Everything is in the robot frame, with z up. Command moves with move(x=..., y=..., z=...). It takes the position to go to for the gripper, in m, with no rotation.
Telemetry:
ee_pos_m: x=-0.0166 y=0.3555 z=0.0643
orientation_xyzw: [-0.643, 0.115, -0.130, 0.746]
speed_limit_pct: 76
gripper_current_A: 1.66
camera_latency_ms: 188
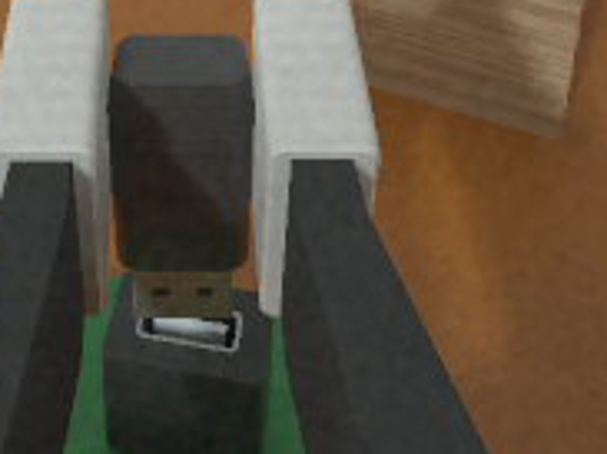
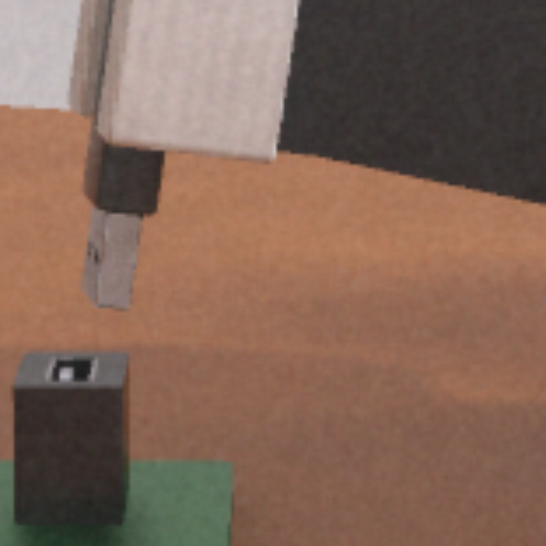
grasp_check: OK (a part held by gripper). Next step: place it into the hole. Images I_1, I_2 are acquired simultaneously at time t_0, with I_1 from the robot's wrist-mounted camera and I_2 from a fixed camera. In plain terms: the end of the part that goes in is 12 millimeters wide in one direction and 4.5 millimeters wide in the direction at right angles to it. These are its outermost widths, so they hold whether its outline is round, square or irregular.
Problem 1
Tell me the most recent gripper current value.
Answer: 1.66 A

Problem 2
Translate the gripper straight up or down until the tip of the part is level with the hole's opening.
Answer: move(x=-0.0166, y=0.3555, z=0.0555)

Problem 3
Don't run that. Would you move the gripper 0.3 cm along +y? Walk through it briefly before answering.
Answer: Now at x=-0.0166 y=0.3555 z=0.0643
Move by x=0.0000 y=0.0030 z=0.0000
x: -0.0166 + 0.0000 = -0.0166
y: 0.3555 + 0.0030 = 0.3585
z: 0.0643 + 0.0000 = 0.0643
Answer: move(x=-0.0166, y=0.3585, z=0.0643)
